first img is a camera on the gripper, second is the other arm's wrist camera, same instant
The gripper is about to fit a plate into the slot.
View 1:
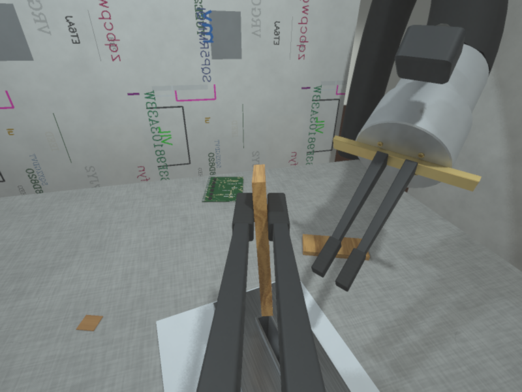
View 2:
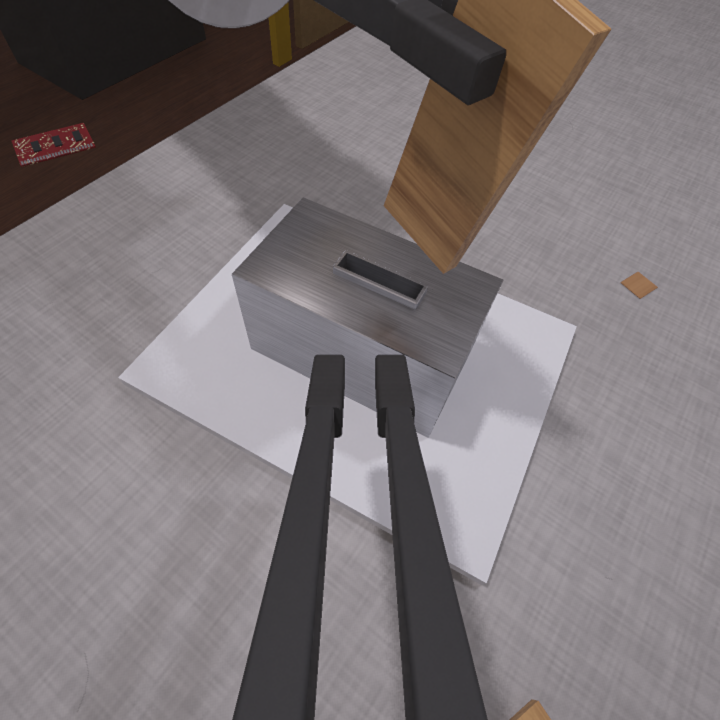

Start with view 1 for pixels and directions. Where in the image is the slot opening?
(274, 339)
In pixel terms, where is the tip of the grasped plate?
(266, 295)
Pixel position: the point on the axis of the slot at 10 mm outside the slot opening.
(275, 329)
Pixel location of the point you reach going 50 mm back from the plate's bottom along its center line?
(262, 225)
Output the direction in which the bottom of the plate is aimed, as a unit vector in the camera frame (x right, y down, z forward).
[0.06, 0.94, 0.35]
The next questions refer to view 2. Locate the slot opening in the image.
(380, 275)
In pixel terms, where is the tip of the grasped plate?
(419, 236)
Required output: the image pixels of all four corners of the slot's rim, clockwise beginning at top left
(346, 252), (424, 285), (415, 299), (337, 265)
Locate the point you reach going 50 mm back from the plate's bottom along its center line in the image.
(479, 114)
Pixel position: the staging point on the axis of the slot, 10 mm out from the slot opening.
(382, 258)
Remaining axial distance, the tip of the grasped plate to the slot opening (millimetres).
28 mm
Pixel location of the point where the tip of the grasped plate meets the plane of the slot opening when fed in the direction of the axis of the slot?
(408, 286)
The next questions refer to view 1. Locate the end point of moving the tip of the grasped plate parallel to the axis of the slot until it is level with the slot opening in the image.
(265, 323)
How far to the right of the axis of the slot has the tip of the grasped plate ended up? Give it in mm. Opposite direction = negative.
-6
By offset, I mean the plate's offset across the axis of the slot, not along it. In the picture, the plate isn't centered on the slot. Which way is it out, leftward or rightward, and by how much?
Leftward, 6 mm
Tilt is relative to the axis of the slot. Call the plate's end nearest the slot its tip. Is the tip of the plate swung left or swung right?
It's swung right.
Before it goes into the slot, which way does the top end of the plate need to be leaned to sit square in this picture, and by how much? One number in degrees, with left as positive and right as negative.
-5°
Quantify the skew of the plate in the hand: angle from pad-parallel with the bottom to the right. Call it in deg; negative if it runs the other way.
+3
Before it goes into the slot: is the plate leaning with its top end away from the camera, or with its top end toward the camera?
away
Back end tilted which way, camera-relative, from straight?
Away from the camera.
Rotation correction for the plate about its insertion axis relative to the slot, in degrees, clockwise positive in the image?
-23
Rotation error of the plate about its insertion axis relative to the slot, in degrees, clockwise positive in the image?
+23
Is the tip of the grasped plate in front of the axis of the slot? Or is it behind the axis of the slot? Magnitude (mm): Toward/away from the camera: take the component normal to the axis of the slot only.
Behind, 11 mm
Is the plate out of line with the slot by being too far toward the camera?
No
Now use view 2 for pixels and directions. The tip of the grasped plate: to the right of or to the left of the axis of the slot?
Right
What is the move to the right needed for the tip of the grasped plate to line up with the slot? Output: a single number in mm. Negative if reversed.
-12
